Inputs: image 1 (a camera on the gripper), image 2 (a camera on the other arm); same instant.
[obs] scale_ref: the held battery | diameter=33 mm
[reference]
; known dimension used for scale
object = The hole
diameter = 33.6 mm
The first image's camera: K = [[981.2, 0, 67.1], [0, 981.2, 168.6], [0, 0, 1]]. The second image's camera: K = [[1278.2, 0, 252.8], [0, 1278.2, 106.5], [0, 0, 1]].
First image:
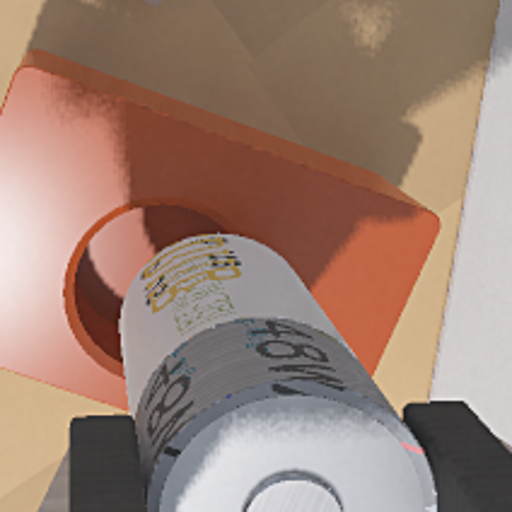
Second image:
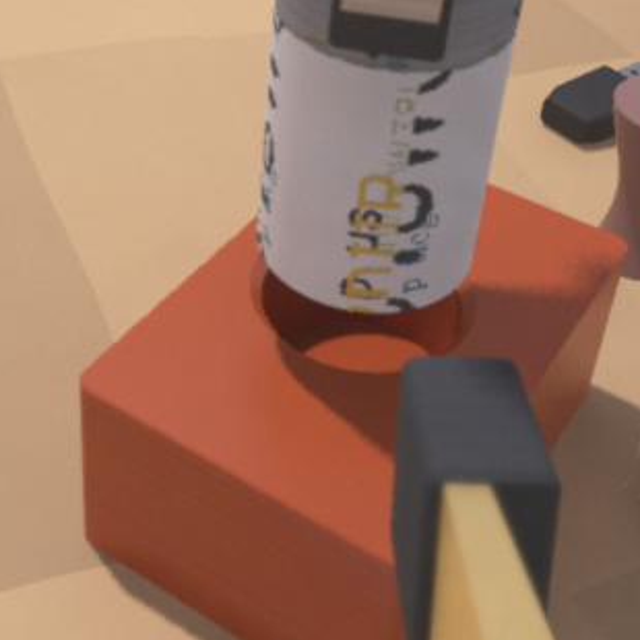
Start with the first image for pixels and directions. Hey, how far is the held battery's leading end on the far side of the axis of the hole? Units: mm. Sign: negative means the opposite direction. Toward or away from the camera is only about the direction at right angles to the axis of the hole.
2.6
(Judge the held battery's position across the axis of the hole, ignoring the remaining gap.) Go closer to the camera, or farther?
Closer.
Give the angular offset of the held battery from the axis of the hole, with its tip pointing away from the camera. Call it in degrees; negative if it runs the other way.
0
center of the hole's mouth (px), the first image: (162, 293)
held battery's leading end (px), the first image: (214, 325)
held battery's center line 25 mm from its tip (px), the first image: (238, 385)
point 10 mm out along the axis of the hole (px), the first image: (167, 311)
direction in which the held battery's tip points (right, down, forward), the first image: [0.01, -0.20, 0.98]
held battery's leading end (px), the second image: (364, 240)
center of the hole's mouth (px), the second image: (362, 289)
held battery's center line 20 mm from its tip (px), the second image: (378, 133)
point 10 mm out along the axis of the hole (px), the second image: (368, 243)
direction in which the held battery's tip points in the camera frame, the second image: [-0.05, 0.83, 0.55]
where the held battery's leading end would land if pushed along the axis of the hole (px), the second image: (353, 320)
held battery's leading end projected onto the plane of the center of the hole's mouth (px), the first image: (202, 293)
